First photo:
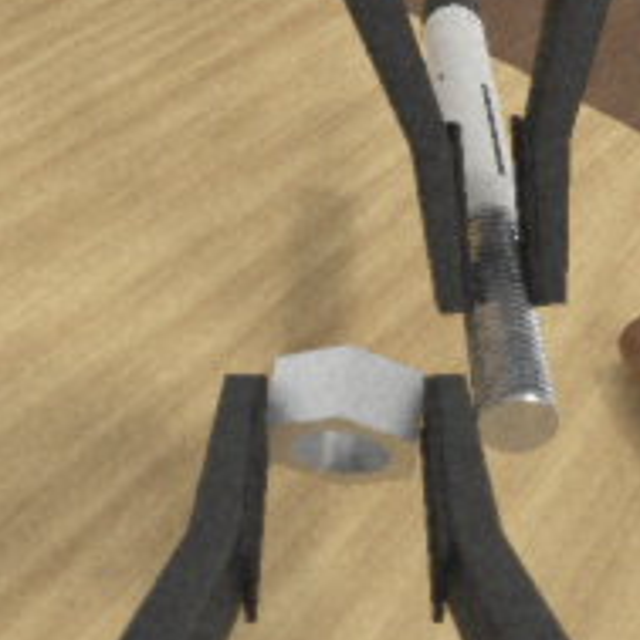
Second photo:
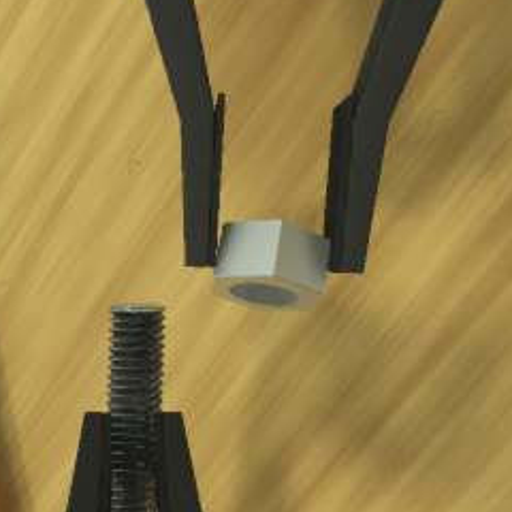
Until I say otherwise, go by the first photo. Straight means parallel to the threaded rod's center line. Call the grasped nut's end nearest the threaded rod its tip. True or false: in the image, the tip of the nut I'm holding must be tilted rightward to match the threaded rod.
False

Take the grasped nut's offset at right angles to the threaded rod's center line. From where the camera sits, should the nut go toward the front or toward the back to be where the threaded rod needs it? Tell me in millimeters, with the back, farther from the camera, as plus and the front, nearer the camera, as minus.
+14.4 mm

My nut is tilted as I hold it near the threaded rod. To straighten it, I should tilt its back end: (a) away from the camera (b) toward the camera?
b

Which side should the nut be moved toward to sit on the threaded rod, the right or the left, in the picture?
right

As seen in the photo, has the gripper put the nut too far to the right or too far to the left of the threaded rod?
It has put it too far to the left.

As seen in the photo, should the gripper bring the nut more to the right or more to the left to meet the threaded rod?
It should bring it more to the right.
